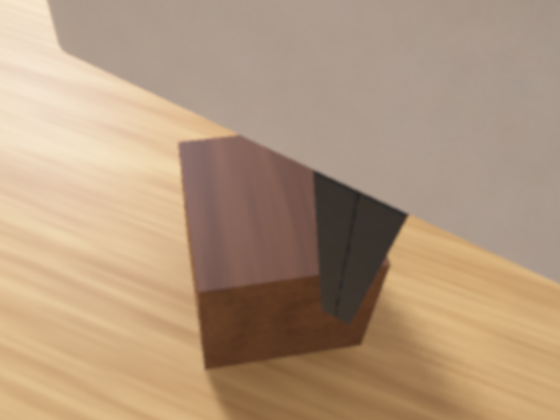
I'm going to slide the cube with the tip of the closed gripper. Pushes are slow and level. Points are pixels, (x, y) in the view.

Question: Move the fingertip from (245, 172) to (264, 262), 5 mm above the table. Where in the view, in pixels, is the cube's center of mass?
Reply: (272, 247)

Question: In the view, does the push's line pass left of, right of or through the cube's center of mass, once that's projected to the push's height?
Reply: Through it

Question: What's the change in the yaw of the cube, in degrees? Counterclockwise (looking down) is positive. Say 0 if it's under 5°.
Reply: 0
